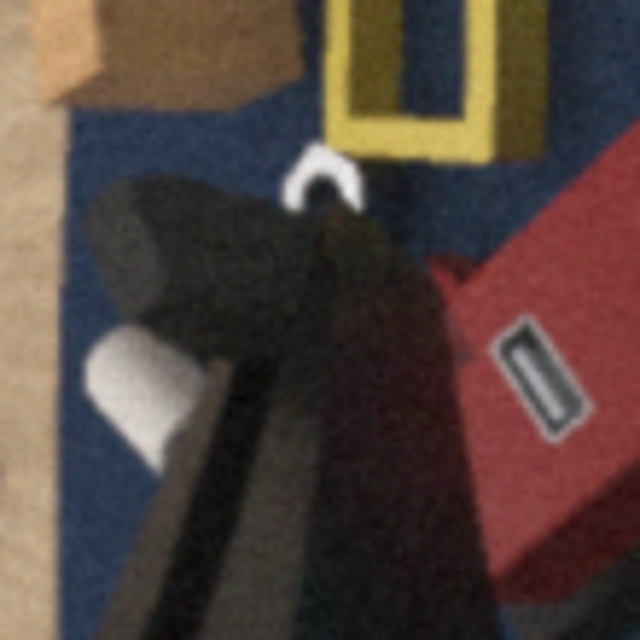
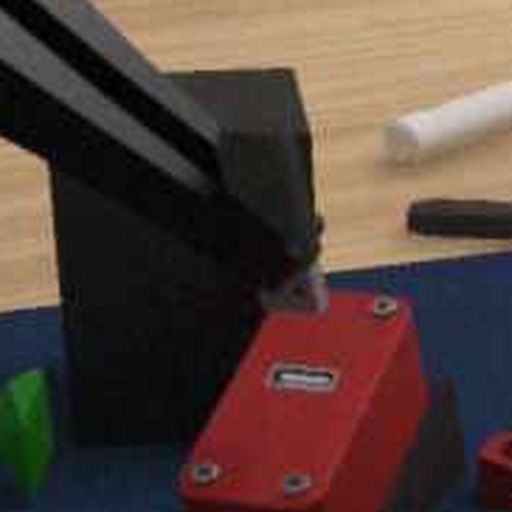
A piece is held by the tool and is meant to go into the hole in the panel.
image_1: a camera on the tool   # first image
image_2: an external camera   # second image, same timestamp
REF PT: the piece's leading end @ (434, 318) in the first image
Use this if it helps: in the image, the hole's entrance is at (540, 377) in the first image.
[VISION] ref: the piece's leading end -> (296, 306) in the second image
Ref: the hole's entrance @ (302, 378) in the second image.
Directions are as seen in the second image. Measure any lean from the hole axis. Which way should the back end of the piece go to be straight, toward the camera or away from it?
Toward the camera, by 2°.
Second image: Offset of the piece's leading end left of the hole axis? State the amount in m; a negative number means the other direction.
-0.0020
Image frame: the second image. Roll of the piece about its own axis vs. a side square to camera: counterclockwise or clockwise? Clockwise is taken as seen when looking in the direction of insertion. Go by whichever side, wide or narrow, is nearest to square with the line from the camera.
clockwise
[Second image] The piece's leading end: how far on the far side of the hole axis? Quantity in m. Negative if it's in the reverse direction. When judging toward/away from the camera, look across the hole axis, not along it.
-0.0030
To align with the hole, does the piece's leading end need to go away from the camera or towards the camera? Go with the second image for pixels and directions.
away
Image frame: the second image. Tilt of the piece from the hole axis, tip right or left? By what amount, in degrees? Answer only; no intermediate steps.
1° right
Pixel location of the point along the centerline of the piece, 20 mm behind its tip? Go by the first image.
(304, 290)
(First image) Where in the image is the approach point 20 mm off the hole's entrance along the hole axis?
(437, 354)
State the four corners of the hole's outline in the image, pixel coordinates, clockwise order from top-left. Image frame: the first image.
(494, 348), (527, 318), (588, 408), (553, 438)
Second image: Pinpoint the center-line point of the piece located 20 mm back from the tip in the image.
(274, 221)
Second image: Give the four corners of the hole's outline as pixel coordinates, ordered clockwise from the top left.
(276, 366), (337, 372), (328, 390), (267, 383)
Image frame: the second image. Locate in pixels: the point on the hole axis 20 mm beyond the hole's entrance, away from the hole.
(283, 299)
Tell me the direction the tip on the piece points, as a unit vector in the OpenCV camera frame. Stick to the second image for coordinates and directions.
[0.09, 0.73, 0.68]
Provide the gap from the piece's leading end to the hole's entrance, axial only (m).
0.0200
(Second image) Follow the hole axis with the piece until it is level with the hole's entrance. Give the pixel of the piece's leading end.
(314, 385)
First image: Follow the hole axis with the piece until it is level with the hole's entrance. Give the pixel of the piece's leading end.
(536, 345)
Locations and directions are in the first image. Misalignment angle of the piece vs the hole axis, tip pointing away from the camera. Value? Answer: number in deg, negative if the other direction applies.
+1
